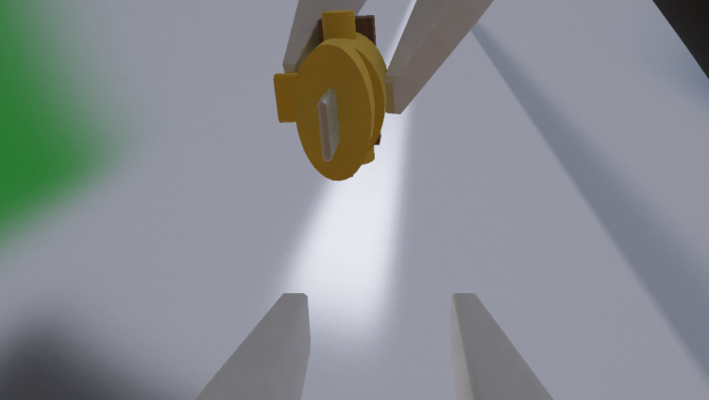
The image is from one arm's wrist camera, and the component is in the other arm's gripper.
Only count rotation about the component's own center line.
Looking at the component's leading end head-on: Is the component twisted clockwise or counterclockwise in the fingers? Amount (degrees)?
Counterclockwise, 6.2°
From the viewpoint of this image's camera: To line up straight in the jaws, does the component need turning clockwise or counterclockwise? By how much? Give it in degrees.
Clockwise, 6.2°
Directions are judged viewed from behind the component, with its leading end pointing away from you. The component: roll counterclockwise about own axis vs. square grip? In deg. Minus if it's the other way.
-6.2
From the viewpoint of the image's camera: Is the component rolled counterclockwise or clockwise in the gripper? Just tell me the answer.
Counterclockwise
